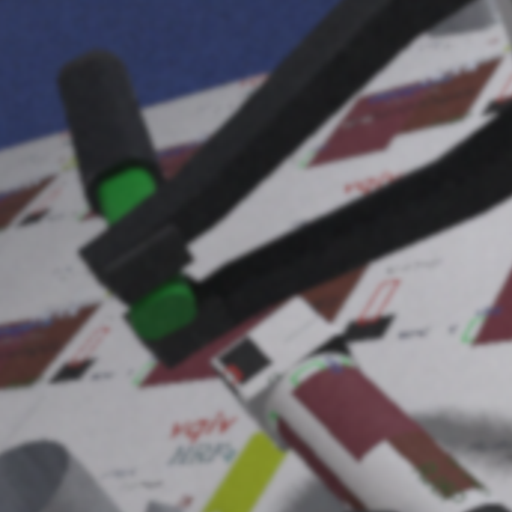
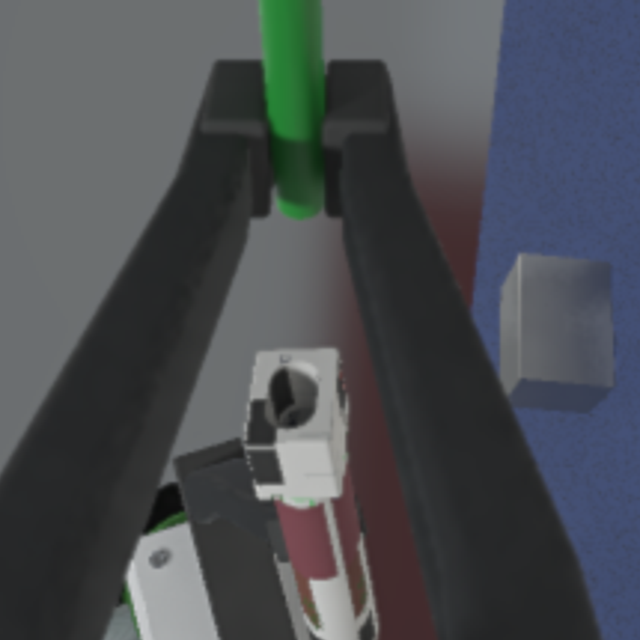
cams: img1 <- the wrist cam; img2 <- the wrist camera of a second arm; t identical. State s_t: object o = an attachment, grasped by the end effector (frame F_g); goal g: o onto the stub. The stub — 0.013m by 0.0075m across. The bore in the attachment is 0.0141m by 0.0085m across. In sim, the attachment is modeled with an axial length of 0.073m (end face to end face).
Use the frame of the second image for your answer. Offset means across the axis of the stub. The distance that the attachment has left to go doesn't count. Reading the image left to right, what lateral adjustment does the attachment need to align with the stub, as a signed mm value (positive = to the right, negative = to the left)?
+4 mm
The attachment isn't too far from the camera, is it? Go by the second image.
No, it isn't.
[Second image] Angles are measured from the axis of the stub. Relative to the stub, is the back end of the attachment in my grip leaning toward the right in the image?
Yes
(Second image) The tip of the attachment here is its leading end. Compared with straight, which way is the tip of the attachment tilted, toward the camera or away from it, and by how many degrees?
Away from the camera, 14°
